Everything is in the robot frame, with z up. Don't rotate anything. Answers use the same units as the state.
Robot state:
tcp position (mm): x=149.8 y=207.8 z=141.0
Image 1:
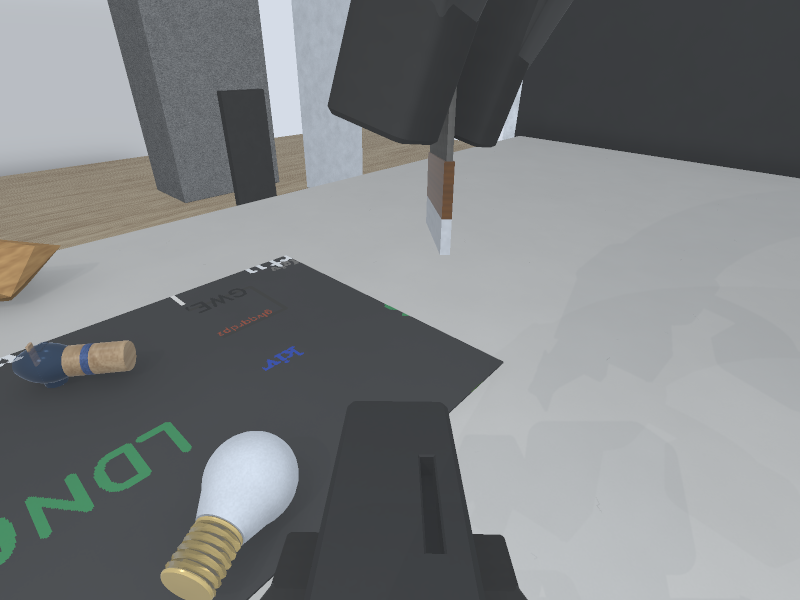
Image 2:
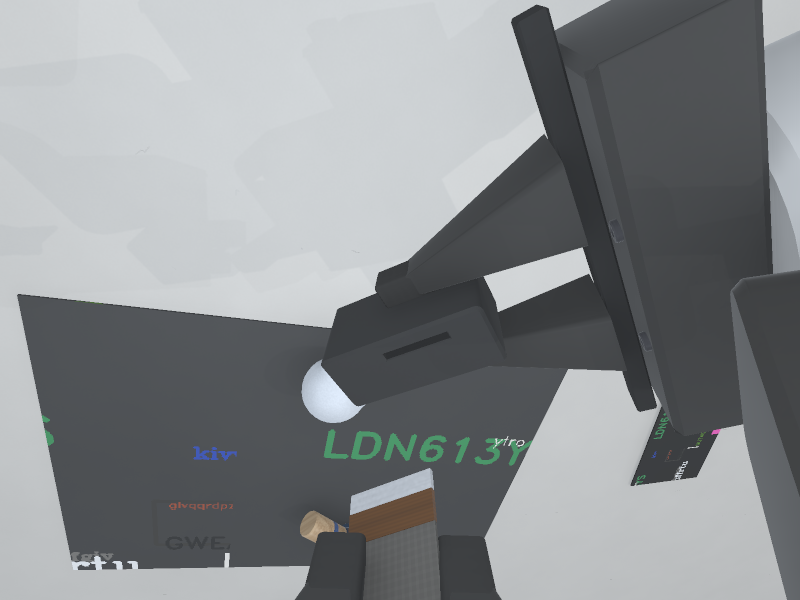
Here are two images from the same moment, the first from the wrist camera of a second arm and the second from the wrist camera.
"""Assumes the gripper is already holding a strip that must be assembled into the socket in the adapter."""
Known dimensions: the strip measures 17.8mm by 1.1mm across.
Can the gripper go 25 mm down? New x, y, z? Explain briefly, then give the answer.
Now at x=149.8 y=207.8 z=141.0
Move by x=0.0 y=0.0 z=-25.0
x: 149.8 + 0.0 = 149.8
y: 207.8 + 0.0 = 207.8
z: 141.0 - 25.0 = 116.0
So: x=149.8 y=207.8 z=116.0
